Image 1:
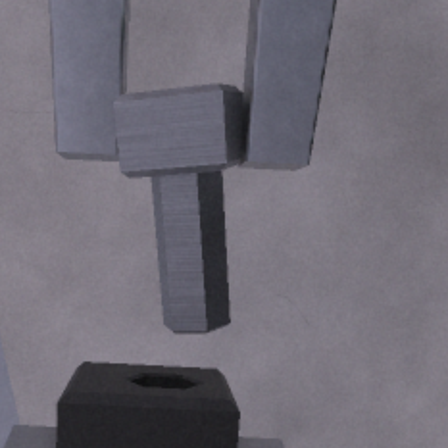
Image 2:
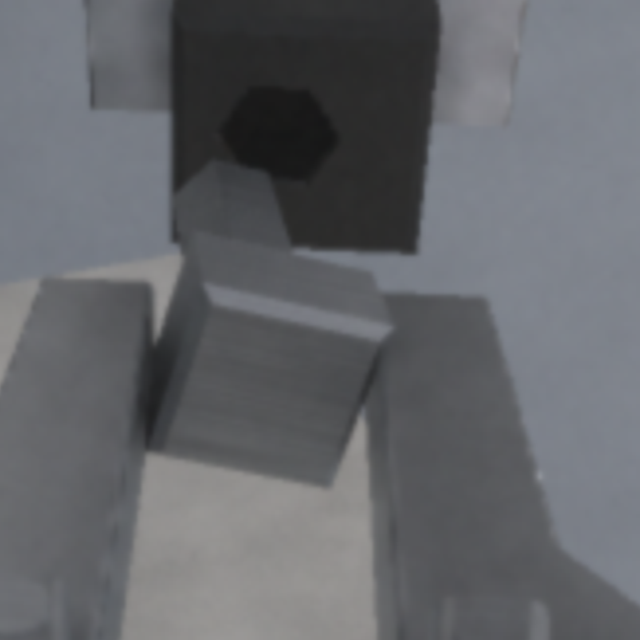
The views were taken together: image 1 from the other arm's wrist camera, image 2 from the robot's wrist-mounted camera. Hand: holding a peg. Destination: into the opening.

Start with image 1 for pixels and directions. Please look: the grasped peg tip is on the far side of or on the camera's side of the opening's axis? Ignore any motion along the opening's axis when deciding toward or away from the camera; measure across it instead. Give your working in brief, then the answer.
Image 1: leading end at (196, 326), opening at (164, 380)
Image 2: leading end at (225, 207), opening at (277, 137)
Let g be the gap along the axis, d the offset away from image 1's camera, and s the offset to the right in image 1
s ≈ 4.7 mm
In image 1 it looks 9.0 mm out along the axis: 0.98 g + 0.2 d = 9.0
In image 2 it looks 7.1 mm out along the axis: 0.47 g + 0.88 d - 0.04 s = 7.1
Solving: g = 8.4 mm, d = 3.8 mm
Final answer: far side

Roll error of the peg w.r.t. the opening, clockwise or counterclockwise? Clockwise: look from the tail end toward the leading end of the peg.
clockwise

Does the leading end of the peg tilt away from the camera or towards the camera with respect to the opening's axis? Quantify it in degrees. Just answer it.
7 degrees away

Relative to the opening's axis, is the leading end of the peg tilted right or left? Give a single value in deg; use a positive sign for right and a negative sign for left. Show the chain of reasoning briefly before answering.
Leading end at (196, 326)
30 mm back along its center line: (182, 127)
If it were straight, that would be at (210, 128)
The difference has a component of 27.4 px left
At about 6.72 px/mm, that's 27.4 / 6.72 = 4.1 mm
Its tail end leans asin(4.1 / 30) = 8° that way, so its leading end points right
Final answer: 8

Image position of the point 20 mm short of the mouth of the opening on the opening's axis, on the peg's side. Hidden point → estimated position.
(171, 252)

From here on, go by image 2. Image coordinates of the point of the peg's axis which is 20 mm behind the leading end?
(248, 304)

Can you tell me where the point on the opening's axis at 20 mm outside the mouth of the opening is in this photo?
(274, 242)

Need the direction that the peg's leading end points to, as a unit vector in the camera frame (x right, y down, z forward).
[-0.10, -0.43, 0.90]

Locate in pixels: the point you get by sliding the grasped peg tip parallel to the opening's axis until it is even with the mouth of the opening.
(229, 165)

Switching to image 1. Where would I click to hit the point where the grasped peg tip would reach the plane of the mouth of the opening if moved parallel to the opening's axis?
(193, 377)
